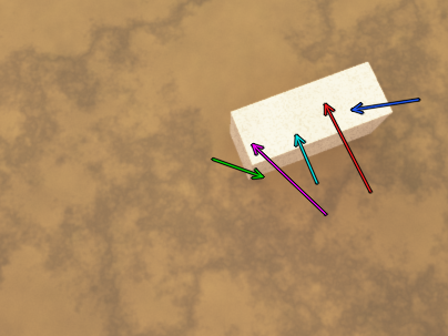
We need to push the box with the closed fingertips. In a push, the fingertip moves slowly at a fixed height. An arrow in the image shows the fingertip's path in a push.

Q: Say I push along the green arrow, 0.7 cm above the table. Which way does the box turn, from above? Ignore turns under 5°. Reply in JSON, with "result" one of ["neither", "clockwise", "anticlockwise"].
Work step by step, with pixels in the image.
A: The push goes from (212, 159) to (262, 176).
In the image, it goes mostly right.
The center of mass is at (305, 123). Projected to the push's height, it's at (301, 130).
The push's line passes below the center of mass.
Pushing right, below the center of mass, turns it counterclockwise.
Answer: {"result": "anticlockwise"}
